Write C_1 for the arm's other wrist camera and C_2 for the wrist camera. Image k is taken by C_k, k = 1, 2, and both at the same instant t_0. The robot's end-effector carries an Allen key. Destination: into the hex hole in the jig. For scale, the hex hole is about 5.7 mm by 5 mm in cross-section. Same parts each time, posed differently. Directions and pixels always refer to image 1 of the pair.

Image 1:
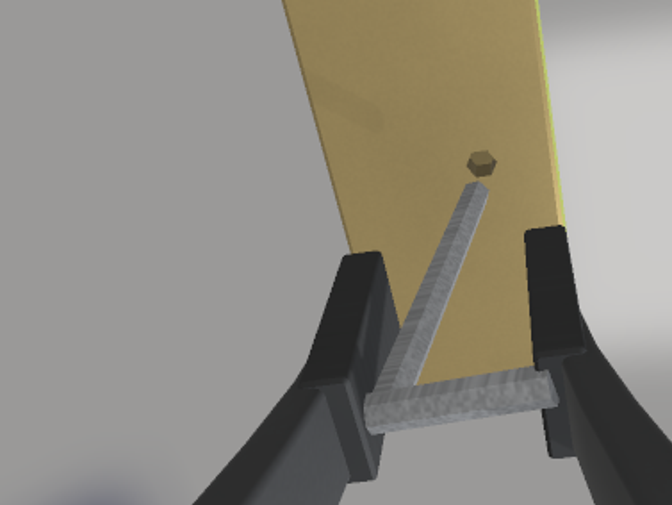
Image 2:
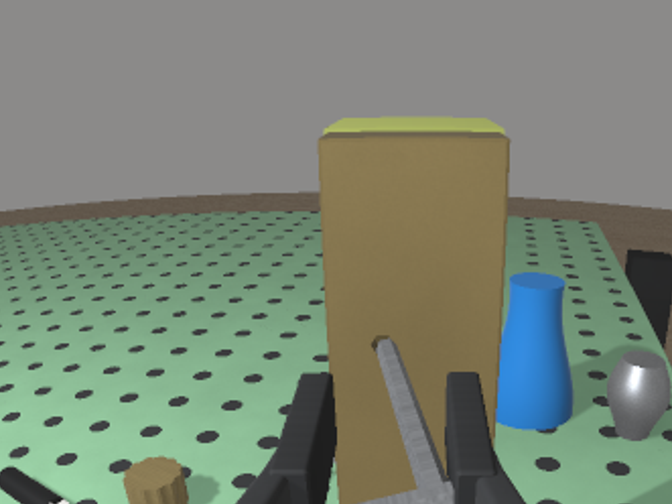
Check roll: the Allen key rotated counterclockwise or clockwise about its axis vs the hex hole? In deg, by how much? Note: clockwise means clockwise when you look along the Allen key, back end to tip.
Counterclockwise, 10 degrees
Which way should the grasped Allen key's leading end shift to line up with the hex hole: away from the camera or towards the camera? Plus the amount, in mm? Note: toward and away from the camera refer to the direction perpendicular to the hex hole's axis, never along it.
Towards, 2.6 mm
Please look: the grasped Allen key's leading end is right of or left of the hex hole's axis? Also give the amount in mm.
Left, 0.7 mm
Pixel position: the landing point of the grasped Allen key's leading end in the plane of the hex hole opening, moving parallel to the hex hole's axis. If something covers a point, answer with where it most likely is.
(477, 176)
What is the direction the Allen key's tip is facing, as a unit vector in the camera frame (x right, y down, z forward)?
[0.16, -0.52, 0.84]

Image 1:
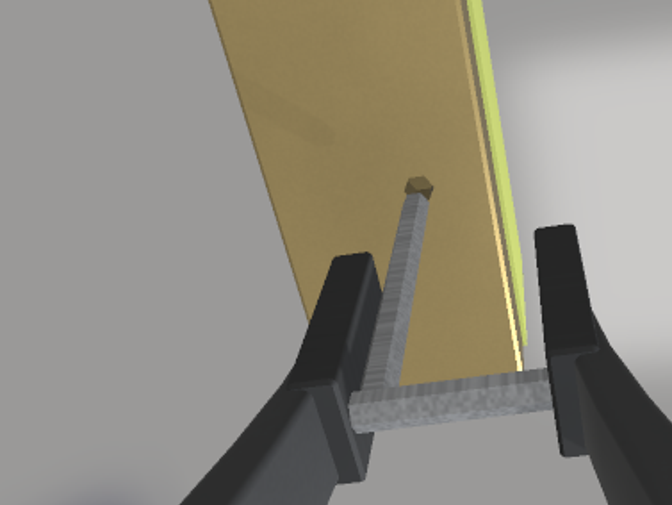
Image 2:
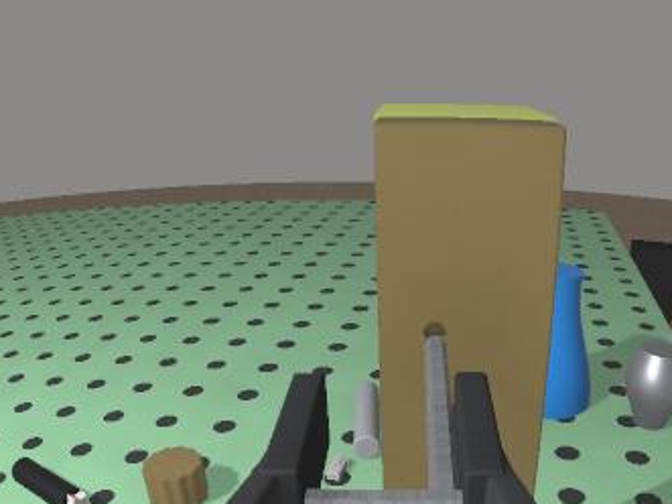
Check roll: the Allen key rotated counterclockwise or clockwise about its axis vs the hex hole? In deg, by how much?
0 degrees
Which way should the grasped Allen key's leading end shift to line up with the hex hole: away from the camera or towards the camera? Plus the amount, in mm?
0.0 mm
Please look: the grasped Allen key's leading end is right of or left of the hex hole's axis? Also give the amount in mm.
0.0 mm
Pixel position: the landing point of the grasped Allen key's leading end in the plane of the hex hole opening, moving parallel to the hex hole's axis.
(418, 189)
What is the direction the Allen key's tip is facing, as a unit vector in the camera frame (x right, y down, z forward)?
[0.00, -0.49, 0.87]

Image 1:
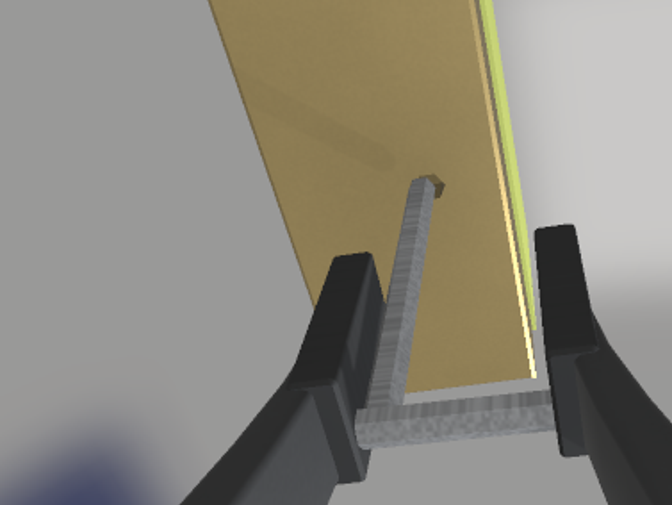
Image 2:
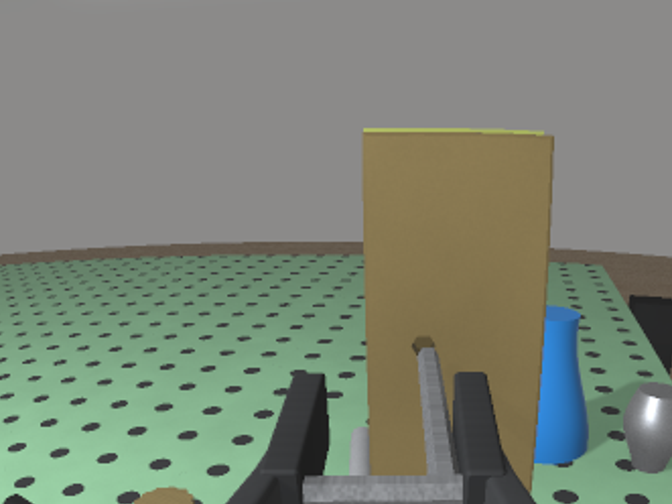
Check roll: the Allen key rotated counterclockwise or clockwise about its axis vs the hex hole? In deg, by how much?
0 degrees
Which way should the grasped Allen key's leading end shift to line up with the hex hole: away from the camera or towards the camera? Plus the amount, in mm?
Away, 1.0 mm
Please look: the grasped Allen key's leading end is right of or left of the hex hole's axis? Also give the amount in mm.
Left, 1.3 mm
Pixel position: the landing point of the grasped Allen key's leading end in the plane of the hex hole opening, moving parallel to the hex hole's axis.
(422, 181)
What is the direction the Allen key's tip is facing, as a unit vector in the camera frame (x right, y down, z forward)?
[0.01, -0.57, 0.82]

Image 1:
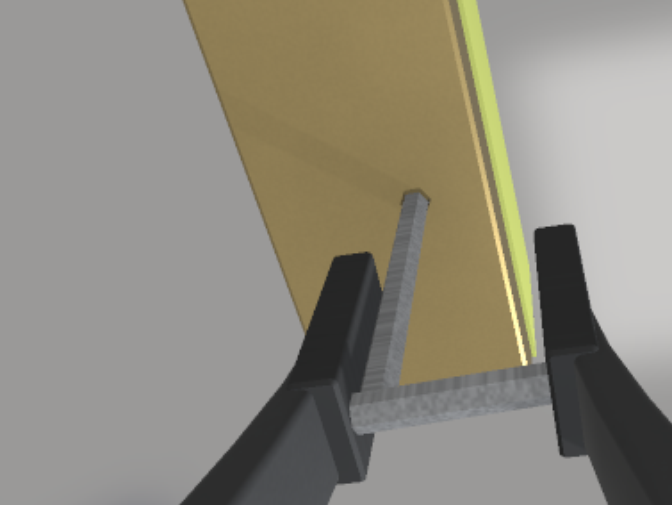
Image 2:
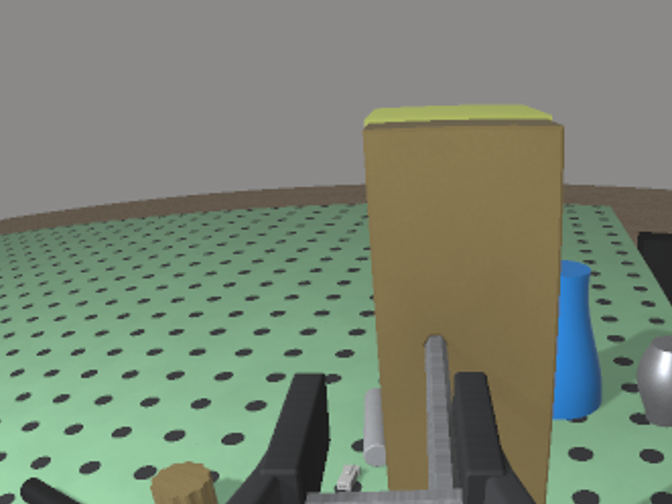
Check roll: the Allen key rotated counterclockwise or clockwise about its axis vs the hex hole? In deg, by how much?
0 degrees
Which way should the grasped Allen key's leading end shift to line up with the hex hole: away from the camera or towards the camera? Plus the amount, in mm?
Towards, 0.2 mm
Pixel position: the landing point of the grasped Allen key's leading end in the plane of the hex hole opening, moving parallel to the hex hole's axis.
(415, 203)
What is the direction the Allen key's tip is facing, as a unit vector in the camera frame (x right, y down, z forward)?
[0.00, -0.49, 0.87]

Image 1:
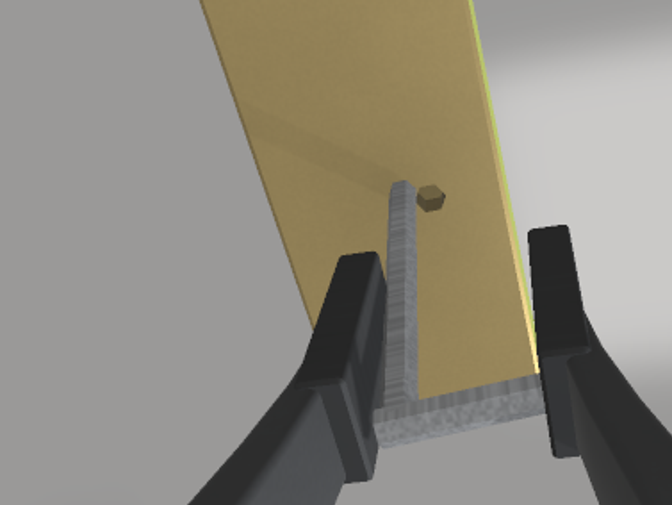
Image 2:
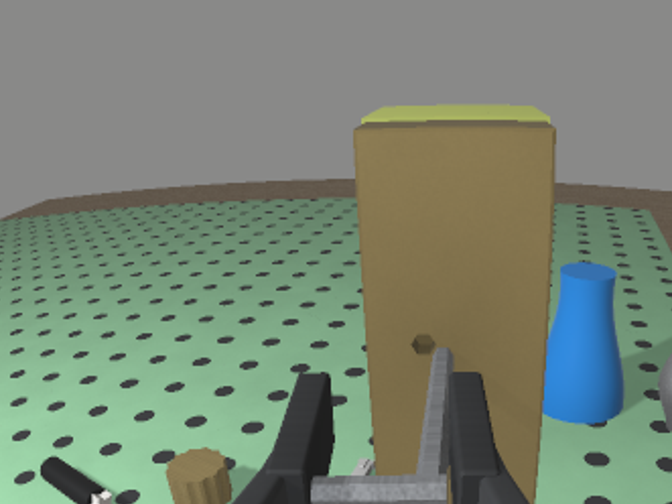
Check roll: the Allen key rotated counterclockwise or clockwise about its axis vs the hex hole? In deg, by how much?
Counterclockwise, 2 degrees
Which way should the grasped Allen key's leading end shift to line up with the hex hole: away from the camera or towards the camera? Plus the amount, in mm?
Away, 1.4 mm
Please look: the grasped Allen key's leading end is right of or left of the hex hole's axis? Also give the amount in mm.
Left, 5.0 mm
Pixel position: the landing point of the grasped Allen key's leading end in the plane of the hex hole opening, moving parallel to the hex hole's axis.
(402, 190)
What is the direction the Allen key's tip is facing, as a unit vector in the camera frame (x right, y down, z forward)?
[-0.08, -0.56, 0.83]

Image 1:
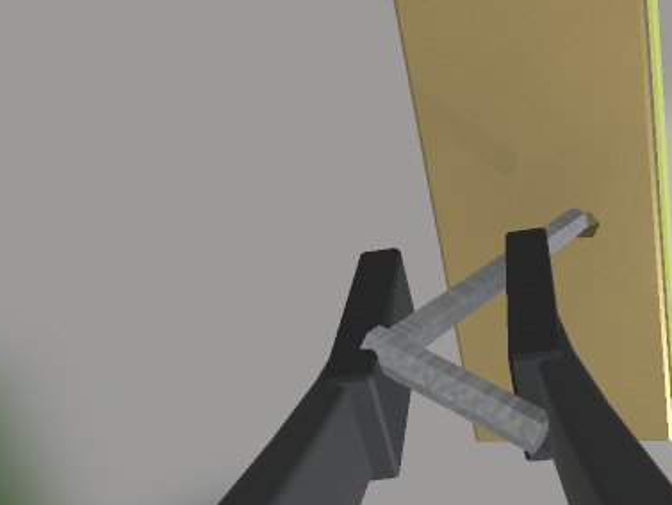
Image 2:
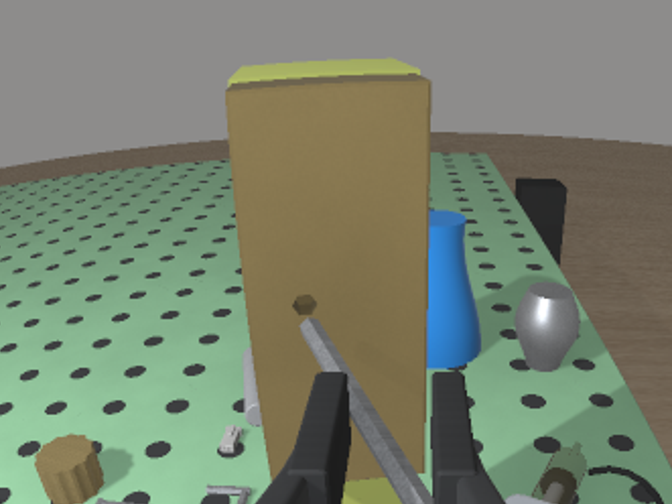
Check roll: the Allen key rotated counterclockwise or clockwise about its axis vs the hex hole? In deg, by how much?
Clockwise, 22 degrees
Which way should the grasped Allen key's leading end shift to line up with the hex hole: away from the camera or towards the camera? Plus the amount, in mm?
Away, 2.5 mm
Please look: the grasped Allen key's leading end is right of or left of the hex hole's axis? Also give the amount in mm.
Left, 1.5 mm
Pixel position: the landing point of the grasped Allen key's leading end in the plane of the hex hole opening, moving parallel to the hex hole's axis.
(578, 210)
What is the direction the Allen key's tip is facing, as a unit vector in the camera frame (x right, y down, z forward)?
[0.46, -0.32, 0.83]
